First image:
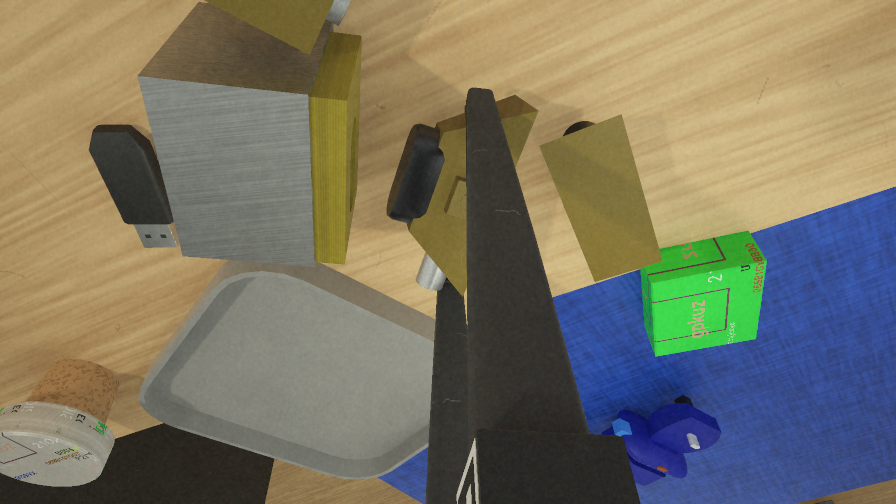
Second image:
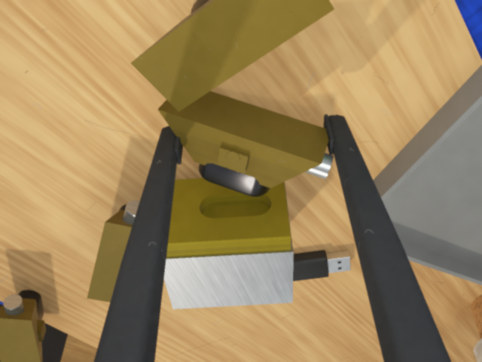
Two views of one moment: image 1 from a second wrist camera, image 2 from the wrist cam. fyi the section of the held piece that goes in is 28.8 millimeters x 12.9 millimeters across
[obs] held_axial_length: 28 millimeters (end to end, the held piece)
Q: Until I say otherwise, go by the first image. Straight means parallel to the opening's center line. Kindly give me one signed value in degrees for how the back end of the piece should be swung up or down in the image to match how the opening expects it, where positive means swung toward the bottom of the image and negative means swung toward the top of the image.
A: -10°

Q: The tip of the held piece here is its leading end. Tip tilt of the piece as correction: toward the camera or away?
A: As correction, the tip should be tilted 10° away from the camera.

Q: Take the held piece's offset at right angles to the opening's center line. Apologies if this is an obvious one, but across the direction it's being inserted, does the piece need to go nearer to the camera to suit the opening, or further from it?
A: nearer
